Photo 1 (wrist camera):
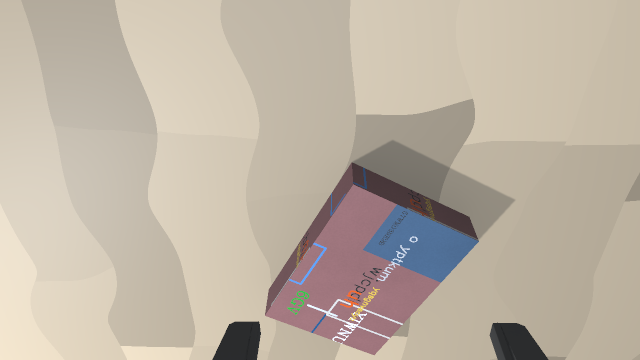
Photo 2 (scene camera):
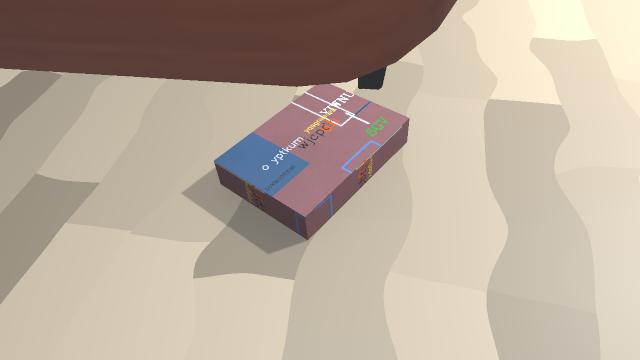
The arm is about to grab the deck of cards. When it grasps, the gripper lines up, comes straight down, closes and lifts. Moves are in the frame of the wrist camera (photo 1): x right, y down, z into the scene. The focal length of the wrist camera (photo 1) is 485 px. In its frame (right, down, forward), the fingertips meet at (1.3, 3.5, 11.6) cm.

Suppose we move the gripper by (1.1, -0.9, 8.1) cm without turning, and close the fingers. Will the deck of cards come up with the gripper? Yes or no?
No
